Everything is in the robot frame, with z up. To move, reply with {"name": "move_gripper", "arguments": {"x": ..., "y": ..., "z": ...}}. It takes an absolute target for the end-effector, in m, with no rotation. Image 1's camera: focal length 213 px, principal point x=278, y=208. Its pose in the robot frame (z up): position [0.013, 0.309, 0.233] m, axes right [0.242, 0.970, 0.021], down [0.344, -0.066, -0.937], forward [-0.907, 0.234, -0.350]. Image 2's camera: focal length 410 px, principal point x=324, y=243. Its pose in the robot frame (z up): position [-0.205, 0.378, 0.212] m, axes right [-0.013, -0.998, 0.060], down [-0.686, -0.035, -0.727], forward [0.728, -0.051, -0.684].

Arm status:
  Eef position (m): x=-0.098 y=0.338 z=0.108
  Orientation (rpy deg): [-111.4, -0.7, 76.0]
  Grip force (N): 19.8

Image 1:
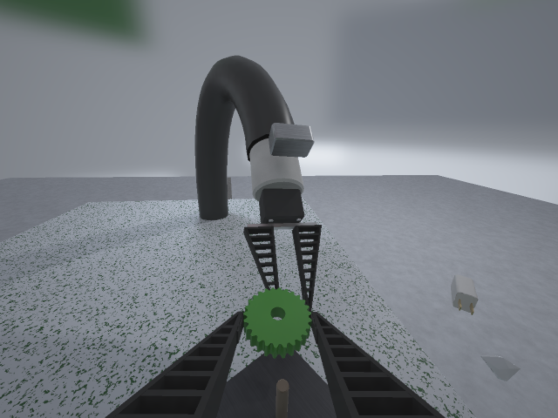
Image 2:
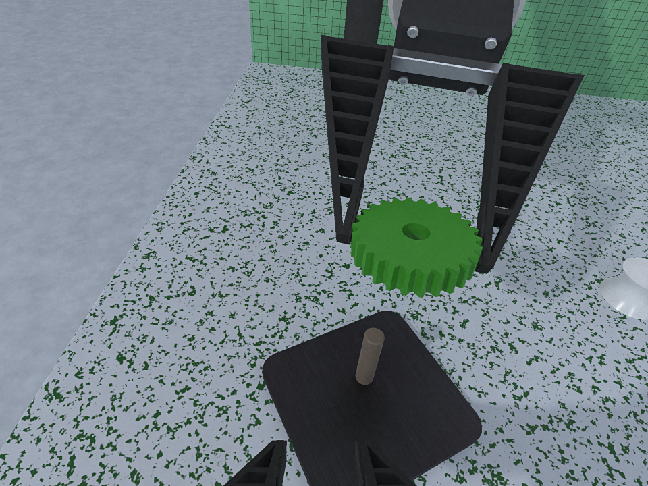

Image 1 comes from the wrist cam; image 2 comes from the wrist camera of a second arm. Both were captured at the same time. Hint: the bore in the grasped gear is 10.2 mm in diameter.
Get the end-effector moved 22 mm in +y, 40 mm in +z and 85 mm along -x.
{"name": "move_gripper", "arguments": {"x": -0.183, "y": 0.360, "z": 0.148}}
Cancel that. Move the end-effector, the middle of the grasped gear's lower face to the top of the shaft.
{"name": "move_gripper", "arguments": {"x": -0.093, "y": 0.343, "z": 0.047}}
